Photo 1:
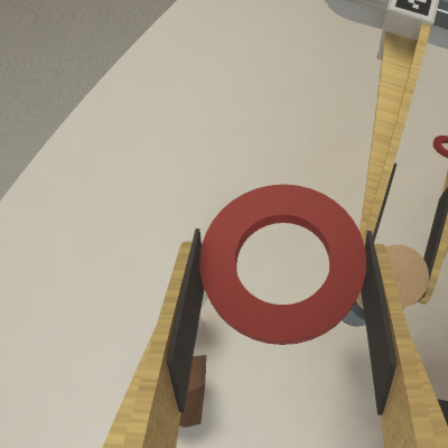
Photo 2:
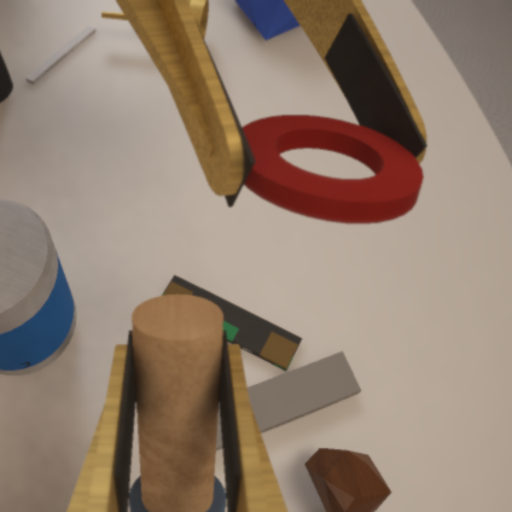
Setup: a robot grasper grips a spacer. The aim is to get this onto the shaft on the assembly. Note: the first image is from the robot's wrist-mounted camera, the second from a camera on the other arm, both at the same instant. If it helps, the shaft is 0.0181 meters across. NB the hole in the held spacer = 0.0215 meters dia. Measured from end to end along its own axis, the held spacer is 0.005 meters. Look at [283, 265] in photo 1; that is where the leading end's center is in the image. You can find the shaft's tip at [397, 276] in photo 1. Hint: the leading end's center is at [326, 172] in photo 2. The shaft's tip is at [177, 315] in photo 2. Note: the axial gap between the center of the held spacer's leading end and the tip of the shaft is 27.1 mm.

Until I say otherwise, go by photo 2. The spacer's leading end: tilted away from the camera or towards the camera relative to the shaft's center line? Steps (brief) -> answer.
If it were straight, the spacer would be seen about 76° from end-on
It's seen about 64° from end-on
Its back end leans 76 - 64 = 12° towards the camera, so its leading end points away from the camera
Answer: away
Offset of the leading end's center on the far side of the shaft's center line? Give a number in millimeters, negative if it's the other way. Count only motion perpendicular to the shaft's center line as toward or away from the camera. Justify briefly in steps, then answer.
Leading end at [326, 172], shaft at [177, 315]
Gap along the axis ≈ 27.1 mm
Pushed straight on, it lands at [312, 293]
Its miss has a component of 32.1 px away from the camera
Scale that way ≈ 2.3 px/mm
Offset = 32.1 / 2.3 = 14.0 mm
Answer: 14.0
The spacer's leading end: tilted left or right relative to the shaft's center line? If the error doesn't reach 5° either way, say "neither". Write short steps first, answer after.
Leading end at [326, 172]
10 mm back along its center line: [334, 127]
If it were straight, that would be at [330, 123]
The difference has a component of 2.7 px right
At about 5.2 px/mm, that's 2.7 / 5.2 = 0.5 mm
Its back end leans asin(0.5 / 10) = 3° that way, so its leading end points left
Answer: neither
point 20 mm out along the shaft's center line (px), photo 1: [410, 267]
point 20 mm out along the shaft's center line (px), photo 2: [177, 219]
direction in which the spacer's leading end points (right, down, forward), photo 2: [-0.02, 0.69, 0.72]
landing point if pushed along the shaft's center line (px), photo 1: [289, 277]
